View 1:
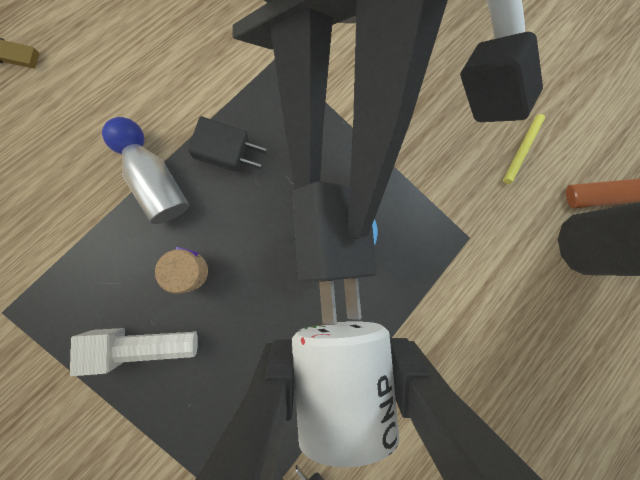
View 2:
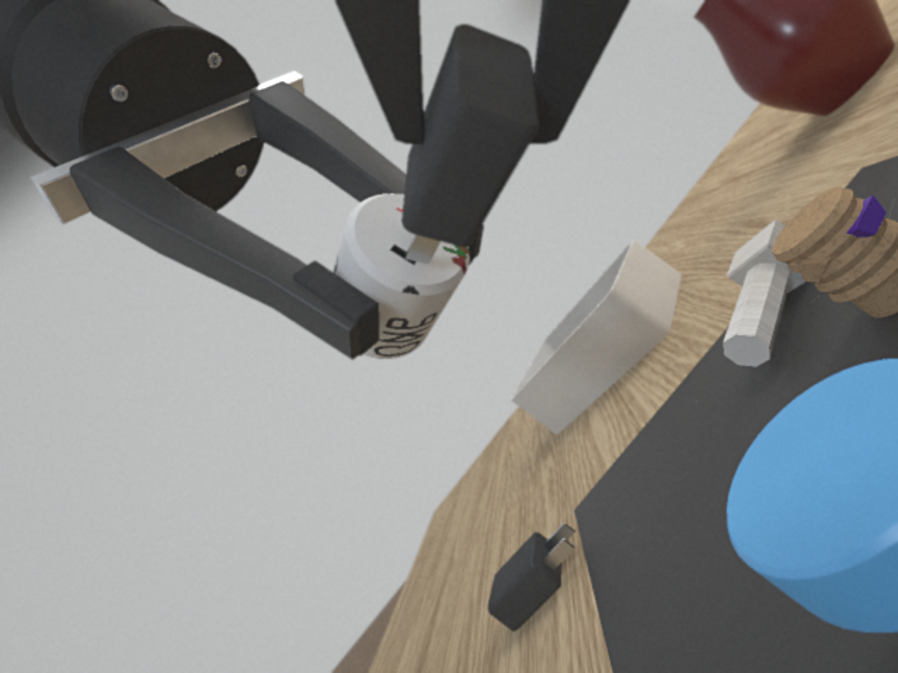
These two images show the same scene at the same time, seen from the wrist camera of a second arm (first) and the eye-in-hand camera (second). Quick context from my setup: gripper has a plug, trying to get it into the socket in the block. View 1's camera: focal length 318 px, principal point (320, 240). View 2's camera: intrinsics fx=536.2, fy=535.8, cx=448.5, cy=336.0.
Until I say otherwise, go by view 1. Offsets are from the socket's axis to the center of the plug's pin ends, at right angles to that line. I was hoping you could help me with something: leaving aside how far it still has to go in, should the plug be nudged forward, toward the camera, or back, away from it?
forward
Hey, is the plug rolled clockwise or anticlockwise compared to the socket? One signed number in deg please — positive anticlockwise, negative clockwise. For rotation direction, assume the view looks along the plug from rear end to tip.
24
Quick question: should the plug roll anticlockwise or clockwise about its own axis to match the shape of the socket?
Clockwise
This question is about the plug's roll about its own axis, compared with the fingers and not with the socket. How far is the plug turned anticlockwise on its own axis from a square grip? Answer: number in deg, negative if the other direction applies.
-1
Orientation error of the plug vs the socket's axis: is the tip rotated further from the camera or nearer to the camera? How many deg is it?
0°
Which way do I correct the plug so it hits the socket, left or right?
left
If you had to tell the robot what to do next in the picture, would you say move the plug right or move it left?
I'd say move it left.
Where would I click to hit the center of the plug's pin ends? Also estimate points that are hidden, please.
(342, 321)
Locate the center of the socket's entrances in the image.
(339, 328)
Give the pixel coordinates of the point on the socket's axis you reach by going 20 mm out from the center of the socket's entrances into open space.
(335, 273)
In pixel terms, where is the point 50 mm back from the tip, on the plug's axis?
(331, 191)
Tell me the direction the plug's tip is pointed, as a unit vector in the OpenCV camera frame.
[0.08, 0.99, -0.10]
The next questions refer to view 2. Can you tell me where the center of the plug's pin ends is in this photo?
(418, 241)
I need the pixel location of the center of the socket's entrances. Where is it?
(414, 240)
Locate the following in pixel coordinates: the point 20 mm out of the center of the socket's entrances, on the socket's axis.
(439, 187)
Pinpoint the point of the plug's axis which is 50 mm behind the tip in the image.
(496, 73)
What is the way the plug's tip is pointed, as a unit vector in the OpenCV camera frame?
[-0.34, 0.50, 0.80]
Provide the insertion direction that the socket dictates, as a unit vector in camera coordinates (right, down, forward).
[-0.34, 0.50, 0.80]
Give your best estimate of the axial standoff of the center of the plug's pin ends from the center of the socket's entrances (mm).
2.0 mm
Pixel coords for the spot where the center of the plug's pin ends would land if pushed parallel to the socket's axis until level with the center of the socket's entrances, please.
(416, 246)
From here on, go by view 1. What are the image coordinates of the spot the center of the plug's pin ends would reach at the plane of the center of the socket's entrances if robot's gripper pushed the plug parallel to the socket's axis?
(342, 327)
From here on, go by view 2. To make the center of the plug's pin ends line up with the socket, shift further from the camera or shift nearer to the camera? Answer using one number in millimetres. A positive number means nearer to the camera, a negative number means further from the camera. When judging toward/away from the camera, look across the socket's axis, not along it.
-1.9
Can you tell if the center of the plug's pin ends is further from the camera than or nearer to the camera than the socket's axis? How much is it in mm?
Nearer, 1.9 mm
